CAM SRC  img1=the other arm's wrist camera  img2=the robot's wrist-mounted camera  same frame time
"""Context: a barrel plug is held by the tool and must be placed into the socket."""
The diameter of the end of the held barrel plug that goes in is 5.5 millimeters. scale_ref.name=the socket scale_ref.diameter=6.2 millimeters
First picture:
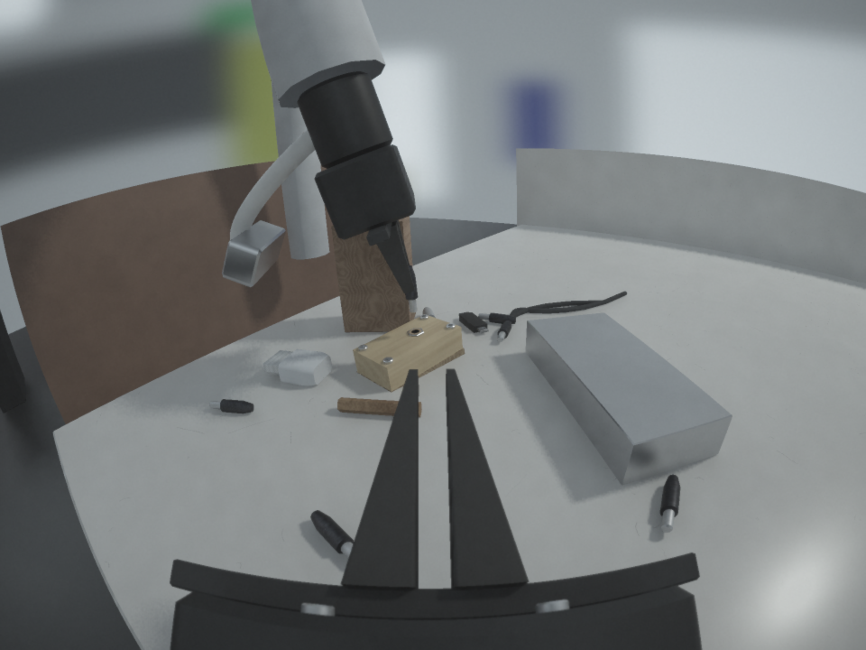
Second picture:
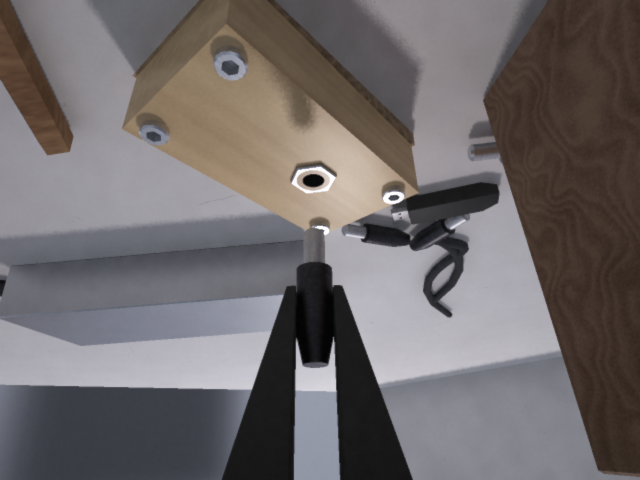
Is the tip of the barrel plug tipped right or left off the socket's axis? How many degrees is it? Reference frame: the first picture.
0°

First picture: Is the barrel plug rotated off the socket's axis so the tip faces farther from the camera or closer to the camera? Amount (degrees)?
0°

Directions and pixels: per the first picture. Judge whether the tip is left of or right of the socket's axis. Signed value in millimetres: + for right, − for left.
+1
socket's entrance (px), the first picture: (415, 331)
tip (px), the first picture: (413, 311)
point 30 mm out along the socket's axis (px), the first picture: (410, 293)
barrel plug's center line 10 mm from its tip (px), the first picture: (412, 299)
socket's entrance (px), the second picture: (313, 180)
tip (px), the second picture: (313, 231)
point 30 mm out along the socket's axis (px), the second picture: (314, 280)
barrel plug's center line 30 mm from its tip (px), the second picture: (315, 346)
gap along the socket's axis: 16 mm
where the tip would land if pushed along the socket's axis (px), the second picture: (313, 182)
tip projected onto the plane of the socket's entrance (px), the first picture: (416, 331)
